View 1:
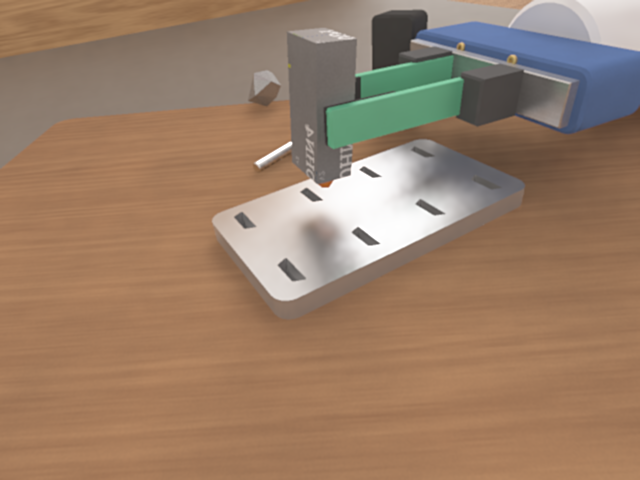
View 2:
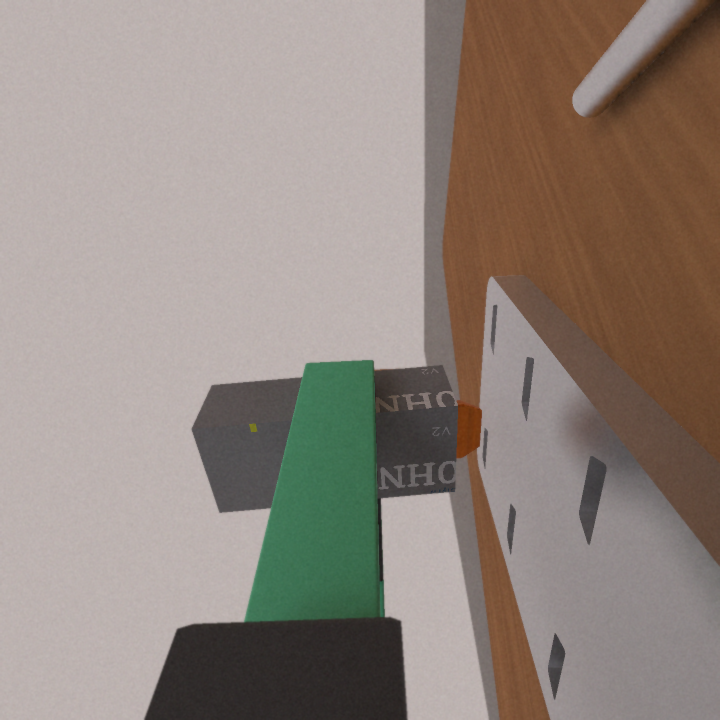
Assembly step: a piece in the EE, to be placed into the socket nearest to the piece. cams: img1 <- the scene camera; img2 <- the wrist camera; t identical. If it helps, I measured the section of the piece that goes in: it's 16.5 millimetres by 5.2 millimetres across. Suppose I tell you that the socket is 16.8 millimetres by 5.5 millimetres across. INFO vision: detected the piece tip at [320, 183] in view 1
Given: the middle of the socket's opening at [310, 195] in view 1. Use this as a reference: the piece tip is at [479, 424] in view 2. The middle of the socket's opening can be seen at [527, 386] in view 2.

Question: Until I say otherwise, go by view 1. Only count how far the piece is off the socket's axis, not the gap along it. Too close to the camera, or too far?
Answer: Too close.

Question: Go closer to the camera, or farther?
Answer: Farther.

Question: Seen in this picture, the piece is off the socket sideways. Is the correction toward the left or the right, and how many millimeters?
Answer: Toward the left, 5.5 mm

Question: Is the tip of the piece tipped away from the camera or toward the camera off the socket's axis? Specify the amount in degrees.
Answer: 1.2° toward

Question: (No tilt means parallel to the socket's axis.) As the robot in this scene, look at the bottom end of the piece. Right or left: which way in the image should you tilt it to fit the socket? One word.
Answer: right

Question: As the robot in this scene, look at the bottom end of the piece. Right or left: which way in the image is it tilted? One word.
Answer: left

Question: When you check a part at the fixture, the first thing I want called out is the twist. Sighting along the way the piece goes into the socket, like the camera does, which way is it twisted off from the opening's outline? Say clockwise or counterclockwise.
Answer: clockwise

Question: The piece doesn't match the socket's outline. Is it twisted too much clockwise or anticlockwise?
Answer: clockwise
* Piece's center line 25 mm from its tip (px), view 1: [320, 133]
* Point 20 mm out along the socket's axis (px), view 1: [306, 159]
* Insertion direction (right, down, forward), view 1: [0.08, 0.80, 0.59]
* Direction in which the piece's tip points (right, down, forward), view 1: [0.00, 0.82, 0.57]
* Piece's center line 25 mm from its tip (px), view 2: [378, 433]
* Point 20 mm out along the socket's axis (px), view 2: [442, 388]
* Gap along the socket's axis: 10.9 mm
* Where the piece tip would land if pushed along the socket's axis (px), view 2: [523, 423]
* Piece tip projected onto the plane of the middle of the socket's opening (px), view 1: [322, 203]
